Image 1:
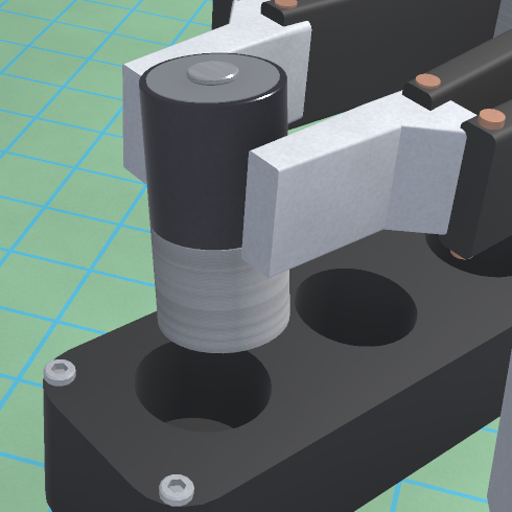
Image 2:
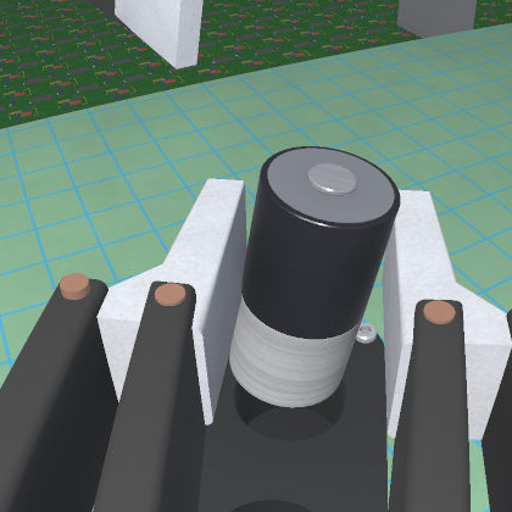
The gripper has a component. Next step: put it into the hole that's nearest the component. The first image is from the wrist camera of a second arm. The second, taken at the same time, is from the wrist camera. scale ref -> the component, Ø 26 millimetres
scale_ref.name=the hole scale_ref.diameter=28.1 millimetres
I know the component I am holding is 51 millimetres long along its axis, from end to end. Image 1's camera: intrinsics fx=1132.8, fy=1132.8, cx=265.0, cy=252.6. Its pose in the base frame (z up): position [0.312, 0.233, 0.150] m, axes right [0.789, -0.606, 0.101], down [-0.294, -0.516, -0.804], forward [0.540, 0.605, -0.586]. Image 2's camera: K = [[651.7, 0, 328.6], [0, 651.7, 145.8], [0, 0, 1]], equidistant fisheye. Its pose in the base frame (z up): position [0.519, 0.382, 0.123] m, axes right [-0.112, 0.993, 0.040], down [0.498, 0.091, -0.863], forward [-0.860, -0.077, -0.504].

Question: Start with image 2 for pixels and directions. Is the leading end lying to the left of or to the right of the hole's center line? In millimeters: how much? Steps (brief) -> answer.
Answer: Leading end at [286, 363], hole at [290, 394]
Gap along the axis ≈ 16.2 mm
Pushed straight in, it lands at [286, 405]
Its miss has a component of 3.6 px left
Scale that way ≈ 4.08 px/mm
Offset = 3.6 / 4.08 = 0.9 mm
Answer: 0.9 mm left
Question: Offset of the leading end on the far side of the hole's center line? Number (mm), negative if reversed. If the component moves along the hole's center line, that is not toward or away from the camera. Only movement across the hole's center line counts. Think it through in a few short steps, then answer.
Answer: Image 2: leading end at [286, 363], hole at [290, 394]
Image 1: leading end at [223, 317], hole at [203, 382]
Let g be the gap along the axis, d the offset away from image 2's camera, and s the offset to the right in image 2
s ≈ -0.9 mm
In image 2 it looks 7.3 mm out along the axis: 0.61 g + 0.79 d = 7.3
In image 1 it looks 13.1 mm out along the axis: 0.74 g - 0.5 d + 0.45 s = 13.1
Solving: g = 16.1 mm, d = -3.2 mm
Answer: -3.2
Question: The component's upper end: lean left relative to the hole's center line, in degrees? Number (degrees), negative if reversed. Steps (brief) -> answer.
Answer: Leading end at [286, 363]
50 mm back along its center line: [331, 182]
If it were straight, that would be at [286, 179]
The difference has a component of 45.7 px right
At about 5.56 px/mm, that's 45.7 / 5.56 = 8.2 mm
Its upper end leans asin(8.2 / 50) = 9° that way, so its leading end points left
Answer: -9
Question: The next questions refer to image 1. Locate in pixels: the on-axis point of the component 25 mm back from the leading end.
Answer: [218, 203]
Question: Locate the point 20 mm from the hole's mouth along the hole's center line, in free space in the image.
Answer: [210, 306]
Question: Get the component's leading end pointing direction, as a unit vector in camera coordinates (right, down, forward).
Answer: [0.02, 0.87, 0.49]
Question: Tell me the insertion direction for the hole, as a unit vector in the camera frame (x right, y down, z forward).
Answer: [-0.10, 0.80, 0.59]
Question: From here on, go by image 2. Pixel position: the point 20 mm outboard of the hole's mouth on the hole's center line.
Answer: [290, 341]
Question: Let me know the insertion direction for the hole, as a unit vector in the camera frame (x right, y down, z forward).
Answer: [-0.04, 0.86, 0.50]
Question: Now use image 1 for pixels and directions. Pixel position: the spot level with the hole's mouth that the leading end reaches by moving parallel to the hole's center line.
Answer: [217, 377]
